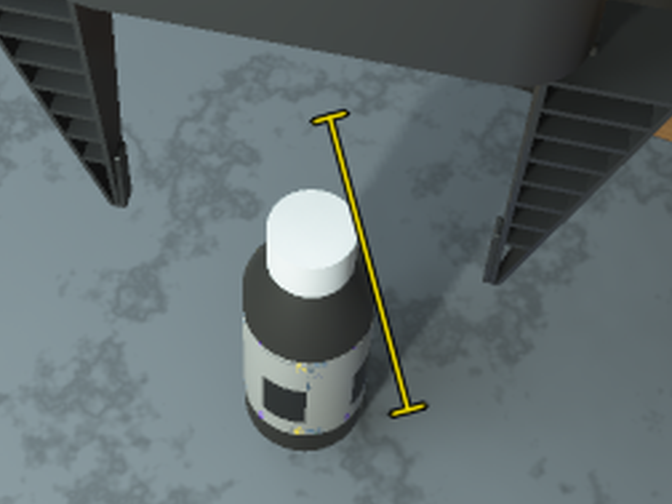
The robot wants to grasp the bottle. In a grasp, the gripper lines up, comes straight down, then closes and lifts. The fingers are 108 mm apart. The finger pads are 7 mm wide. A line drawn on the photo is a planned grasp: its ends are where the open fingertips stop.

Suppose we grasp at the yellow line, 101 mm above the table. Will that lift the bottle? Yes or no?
No
